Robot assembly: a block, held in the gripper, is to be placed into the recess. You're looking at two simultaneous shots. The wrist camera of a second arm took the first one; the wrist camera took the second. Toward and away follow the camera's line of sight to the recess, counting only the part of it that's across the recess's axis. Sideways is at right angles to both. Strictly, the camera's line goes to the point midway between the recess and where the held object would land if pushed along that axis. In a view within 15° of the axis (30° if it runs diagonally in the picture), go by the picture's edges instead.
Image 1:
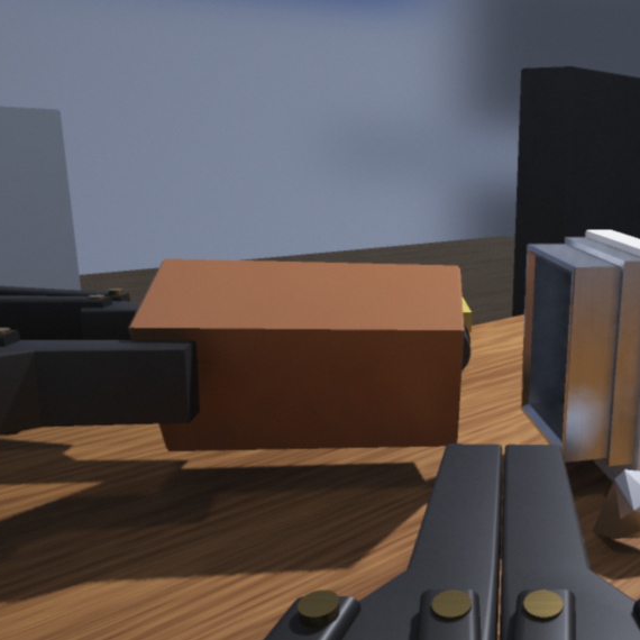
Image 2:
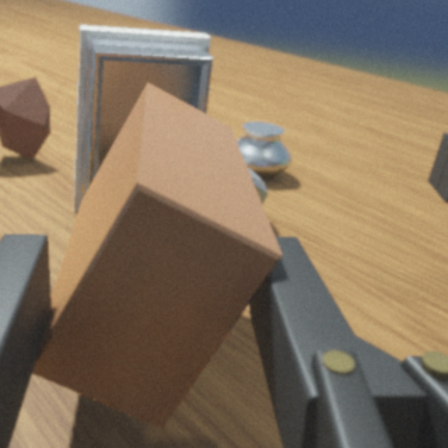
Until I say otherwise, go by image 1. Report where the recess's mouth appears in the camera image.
[544, 347]
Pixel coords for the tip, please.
[458, 356]
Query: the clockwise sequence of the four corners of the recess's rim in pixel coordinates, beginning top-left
[529, 256], [569, 277], [559, 446], [523, 404]
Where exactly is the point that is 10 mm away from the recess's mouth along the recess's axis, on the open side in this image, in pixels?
[515, 348]
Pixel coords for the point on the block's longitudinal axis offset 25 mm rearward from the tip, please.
[379, 356]
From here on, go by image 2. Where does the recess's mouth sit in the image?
[149, 132]
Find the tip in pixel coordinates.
[155, 163]
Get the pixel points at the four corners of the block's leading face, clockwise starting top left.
[148, 85], [227, 128], [161, 235], [85, 198]
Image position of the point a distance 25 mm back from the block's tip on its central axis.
[154, 192]
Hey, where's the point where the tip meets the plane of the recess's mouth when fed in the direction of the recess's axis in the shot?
[144, 137]
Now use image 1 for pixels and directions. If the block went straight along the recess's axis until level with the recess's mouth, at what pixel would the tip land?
[541, 352]
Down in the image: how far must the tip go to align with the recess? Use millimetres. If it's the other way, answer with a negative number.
-1.7
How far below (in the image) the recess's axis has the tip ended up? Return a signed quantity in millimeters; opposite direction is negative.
1.7
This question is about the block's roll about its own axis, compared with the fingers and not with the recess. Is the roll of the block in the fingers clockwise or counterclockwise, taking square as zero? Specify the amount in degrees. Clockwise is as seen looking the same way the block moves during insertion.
27.9 degrees clockwise
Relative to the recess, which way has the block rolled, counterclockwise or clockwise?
clockwise
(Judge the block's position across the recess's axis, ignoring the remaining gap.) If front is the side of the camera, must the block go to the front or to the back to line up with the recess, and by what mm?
To the front, 2.4 mm.
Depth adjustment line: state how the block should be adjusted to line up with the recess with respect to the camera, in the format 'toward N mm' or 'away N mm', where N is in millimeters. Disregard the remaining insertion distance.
toward 2.4 mm
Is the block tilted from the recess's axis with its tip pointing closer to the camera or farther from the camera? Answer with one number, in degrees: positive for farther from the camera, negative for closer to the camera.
-9.0
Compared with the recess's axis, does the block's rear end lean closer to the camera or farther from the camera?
farther
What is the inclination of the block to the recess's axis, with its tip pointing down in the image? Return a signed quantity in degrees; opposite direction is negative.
3.2
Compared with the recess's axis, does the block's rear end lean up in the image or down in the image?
up
